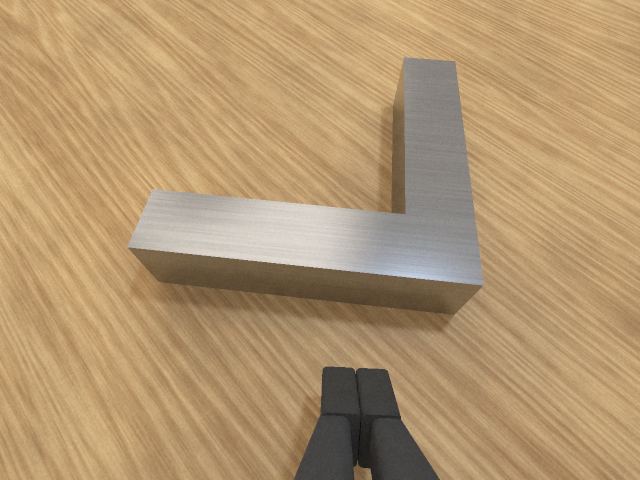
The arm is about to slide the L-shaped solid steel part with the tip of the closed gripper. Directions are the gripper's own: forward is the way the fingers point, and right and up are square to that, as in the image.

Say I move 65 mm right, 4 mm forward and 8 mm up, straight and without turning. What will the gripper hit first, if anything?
Nothing
